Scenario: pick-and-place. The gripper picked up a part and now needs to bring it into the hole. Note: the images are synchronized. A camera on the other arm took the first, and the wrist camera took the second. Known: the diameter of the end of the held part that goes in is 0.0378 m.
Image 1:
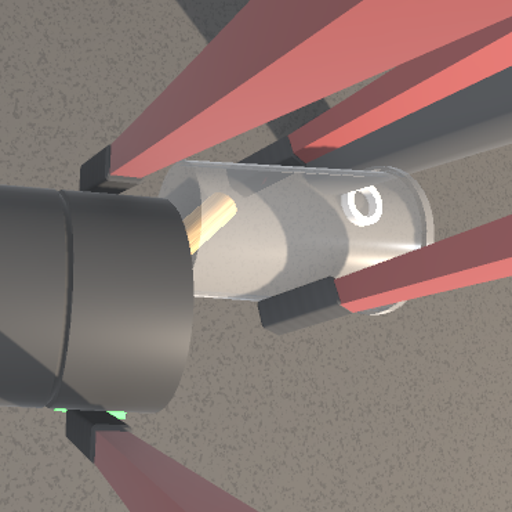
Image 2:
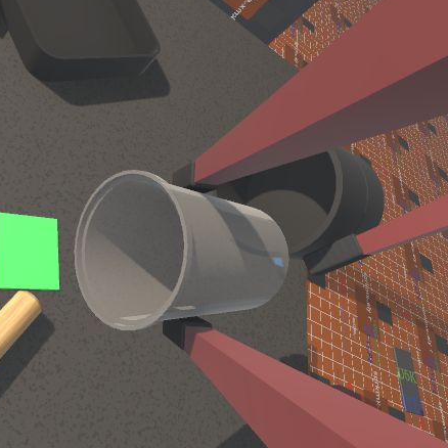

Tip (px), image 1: (174, 227)
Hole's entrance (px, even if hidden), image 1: (150, 303)
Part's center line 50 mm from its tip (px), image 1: (342, 238)
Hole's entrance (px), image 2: (269, 188)
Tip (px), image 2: (238, 256)
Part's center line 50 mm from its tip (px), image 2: (146, 250)
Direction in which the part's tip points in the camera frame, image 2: [0.72, 0.11, 0.69]
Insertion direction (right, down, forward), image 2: [0.73, 0.11, 0.67]
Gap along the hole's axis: 11.6 mm
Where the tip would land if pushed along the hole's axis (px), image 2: (254, 258)
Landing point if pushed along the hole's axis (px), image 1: (134, 224)
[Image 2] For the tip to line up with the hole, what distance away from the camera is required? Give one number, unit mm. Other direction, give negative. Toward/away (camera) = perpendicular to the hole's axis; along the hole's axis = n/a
-0.5
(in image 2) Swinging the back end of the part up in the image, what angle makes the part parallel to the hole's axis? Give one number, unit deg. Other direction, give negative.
0
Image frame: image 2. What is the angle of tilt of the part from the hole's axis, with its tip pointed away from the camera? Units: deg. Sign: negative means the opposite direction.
1
